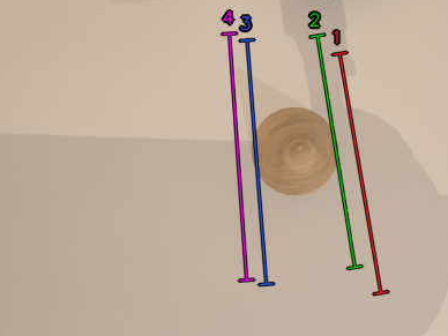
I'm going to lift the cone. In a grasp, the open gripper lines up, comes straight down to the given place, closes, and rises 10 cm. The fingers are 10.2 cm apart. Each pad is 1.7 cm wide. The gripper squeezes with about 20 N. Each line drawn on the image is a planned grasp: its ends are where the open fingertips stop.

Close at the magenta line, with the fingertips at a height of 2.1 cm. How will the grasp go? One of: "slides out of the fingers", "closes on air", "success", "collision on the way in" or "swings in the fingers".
closes on air
